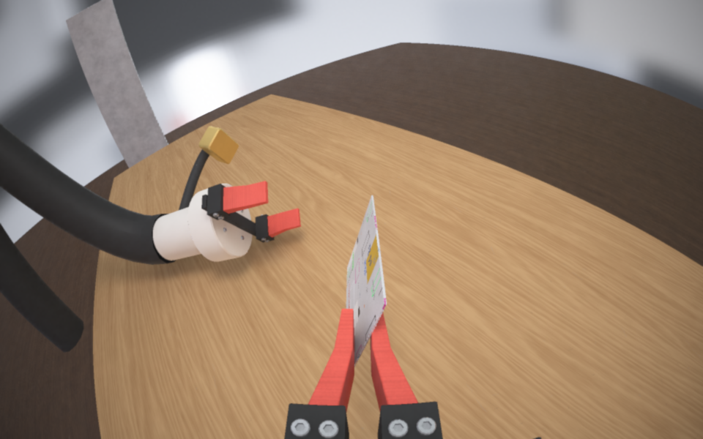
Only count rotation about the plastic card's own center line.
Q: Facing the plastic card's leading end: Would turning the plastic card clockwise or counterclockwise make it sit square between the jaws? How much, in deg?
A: 17.0° clockwise
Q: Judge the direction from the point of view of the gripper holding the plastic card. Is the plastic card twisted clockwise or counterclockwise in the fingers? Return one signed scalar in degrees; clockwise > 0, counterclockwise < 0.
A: 17.0
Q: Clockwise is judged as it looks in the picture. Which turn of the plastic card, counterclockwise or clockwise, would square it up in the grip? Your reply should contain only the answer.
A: counterclockwise
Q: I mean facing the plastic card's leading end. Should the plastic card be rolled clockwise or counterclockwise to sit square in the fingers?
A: clockwise
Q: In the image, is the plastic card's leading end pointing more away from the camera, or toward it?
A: away
